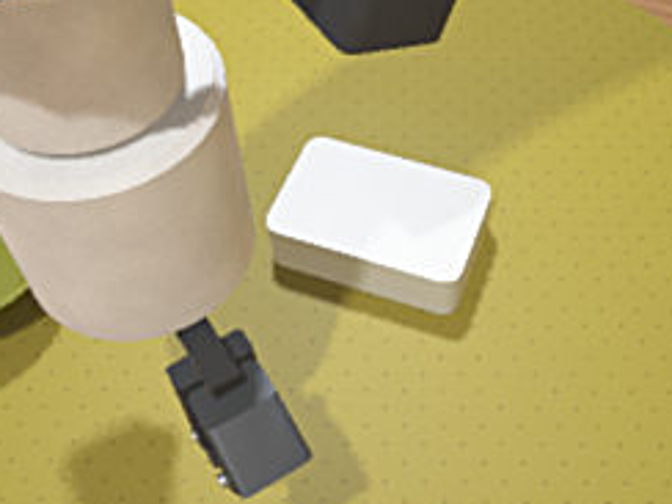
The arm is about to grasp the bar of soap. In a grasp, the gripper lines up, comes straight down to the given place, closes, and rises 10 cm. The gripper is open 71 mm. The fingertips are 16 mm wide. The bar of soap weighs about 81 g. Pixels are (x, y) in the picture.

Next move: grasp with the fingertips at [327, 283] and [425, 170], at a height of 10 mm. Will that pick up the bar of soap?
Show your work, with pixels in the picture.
Way in: clear.
The fingers overlap it by 14 mm from their tips.
Width at the pads: 58 mm
Once gripped, the pads press on it about 15° from head-on.
Weight: about 81 g
Center of mass: [380, 223], 1 mm horizontally from the middle of where it's gripped
The pads can hold that.
Answer: Yes.
